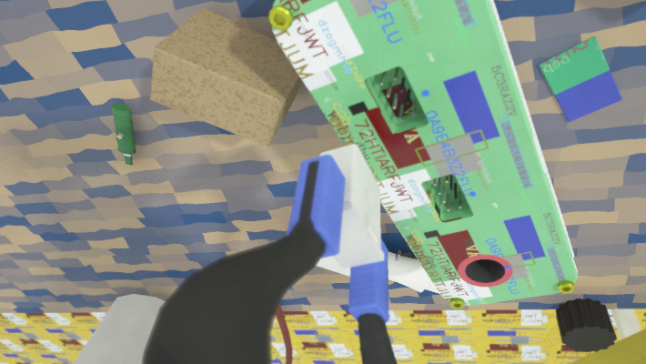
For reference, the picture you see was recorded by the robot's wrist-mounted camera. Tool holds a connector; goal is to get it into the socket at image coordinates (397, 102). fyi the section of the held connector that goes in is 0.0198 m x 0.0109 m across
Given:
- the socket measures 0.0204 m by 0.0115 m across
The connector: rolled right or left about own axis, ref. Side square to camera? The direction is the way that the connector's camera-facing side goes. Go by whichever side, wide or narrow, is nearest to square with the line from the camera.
left
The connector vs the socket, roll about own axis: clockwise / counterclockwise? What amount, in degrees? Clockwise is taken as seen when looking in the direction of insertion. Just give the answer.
clockwise, 6°
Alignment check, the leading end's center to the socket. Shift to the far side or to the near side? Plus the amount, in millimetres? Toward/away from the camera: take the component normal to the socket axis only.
near side, 17.1 mm
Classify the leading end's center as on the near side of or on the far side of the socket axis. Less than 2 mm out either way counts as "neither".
far side
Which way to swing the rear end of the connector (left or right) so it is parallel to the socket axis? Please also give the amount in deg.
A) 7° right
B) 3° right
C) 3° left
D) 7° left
D
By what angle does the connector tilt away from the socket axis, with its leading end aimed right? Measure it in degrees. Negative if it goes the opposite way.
-7
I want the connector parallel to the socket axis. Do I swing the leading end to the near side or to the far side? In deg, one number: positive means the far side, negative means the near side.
2
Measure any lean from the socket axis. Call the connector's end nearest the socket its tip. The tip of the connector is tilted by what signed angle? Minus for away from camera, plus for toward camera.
+2°
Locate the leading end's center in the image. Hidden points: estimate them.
[351, 172]
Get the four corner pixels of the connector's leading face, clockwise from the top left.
[318, 152], [356, 142], [381, 190], [347, 198]
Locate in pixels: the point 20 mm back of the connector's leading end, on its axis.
[347, 230]
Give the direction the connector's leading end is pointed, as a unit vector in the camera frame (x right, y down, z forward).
[0.00, -0.66, 0.75]
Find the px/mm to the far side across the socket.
3.0
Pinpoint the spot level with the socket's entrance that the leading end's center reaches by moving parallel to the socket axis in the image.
[358, 143]
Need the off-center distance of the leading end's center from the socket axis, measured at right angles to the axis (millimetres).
19.1 mm
